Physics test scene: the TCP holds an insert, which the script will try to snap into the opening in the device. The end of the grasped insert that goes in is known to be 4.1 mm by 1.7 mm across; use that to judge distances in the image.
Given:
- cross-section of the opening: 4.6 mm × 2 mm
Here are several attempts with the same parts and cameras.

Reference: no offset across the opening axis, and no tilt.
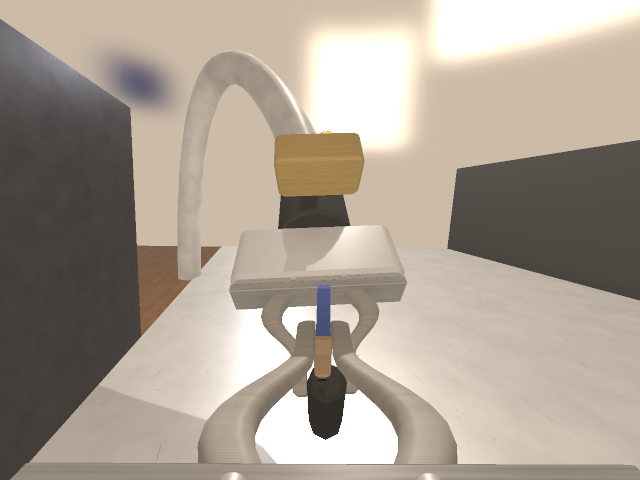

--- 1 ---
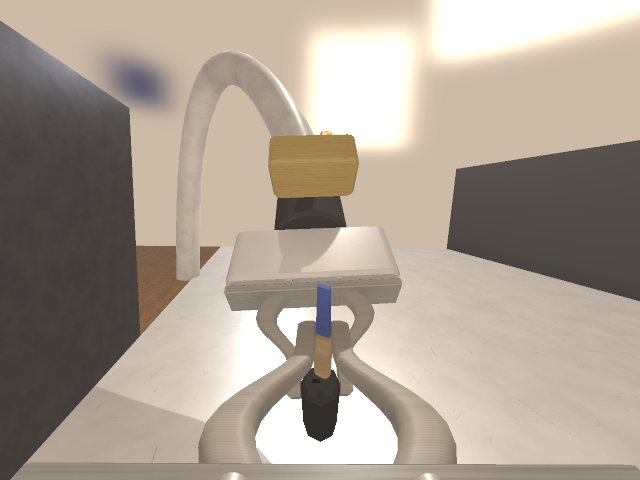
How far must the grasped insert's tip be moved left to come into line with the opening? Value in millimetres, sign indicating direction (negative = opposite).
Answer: 3

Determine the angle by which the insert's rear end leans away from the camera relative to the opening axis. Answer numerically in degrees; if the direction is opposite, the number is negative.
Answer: 0.0

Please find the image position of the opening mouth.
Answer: (315, 381)

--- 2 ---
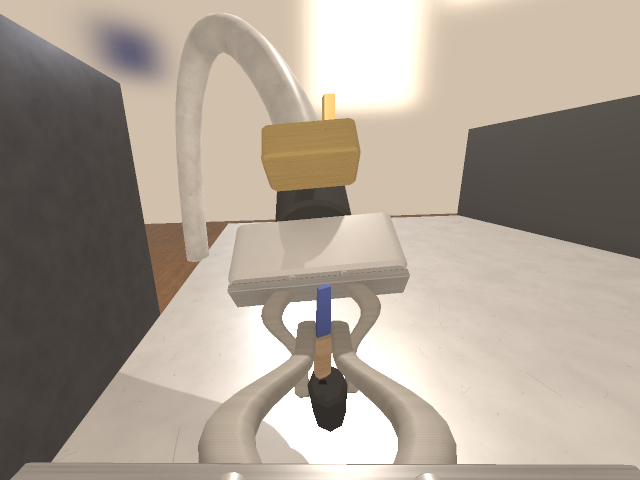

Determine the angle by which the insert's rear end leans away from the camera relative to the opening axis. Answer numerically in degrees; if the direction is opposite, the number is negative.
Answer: 6.5

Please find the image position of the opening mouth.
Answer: (322, 382)

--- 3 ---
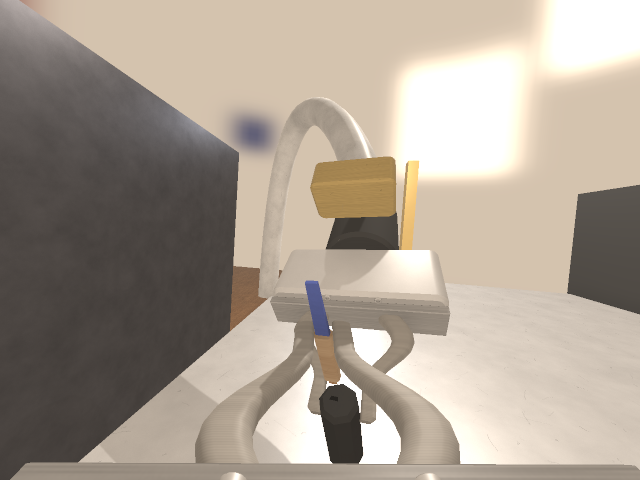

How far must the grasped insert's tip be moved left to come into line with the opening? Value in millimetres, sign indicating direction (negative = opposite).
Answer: 1

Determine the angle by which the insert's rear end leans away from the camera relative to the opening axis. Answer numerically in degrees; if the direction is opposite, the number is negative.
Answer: -2.0

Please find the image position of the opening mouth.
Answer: (334, 398)

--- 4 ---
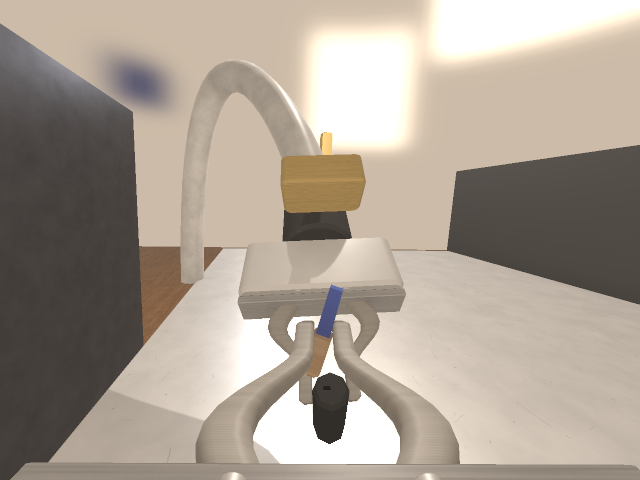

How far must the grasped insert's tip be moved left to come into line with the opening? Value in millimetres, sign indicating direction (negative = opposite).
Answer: -8

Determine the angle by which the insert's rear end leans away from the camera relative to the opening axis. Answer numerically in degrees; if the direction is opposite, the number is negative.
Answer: -0.6

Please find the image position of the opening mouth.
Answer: (326, 388)

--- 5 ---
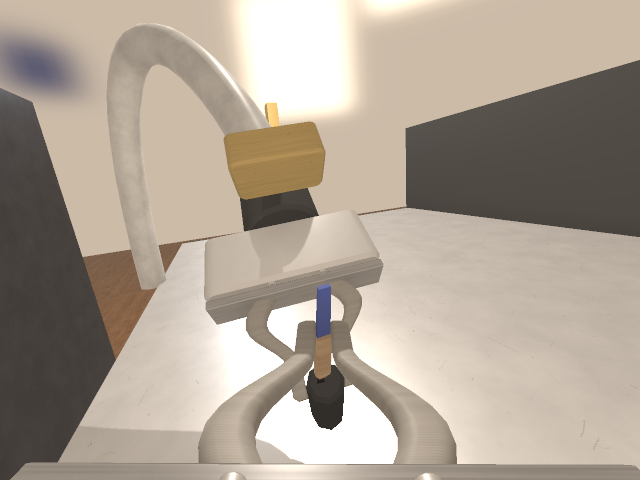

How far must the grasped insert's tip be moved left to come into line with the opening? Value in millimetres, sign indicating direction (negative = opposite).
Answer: 1

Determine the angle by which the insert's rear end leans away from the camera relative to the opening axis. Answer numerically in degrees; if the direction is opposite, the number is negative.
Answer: 5.7

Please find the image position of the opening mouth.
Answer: (320, 380)

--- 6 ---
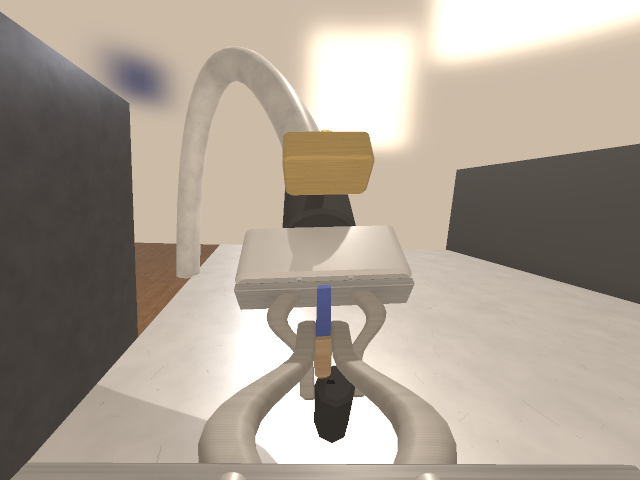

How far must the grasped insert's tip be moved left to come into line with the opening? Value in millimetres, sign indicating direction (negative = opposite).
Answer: -4

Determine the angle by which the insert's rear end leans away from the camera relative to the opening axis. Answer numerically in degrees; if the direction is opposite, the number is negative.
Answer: 0.1

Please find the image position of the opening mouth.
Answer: (330, 381)

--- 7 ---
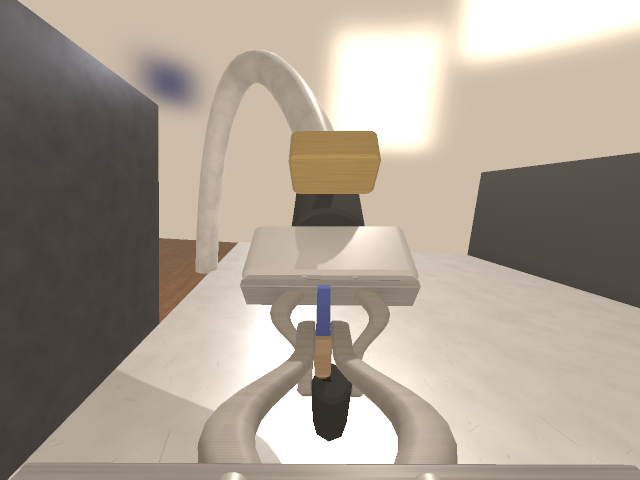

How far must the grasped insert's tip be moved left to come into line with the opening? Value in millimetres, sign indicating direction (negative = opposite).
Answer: -2

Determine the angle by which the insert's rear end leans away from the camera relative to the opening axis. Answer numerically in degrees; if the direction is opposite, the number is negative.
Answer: 0.0

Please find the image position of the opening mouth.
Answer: (327, 379)
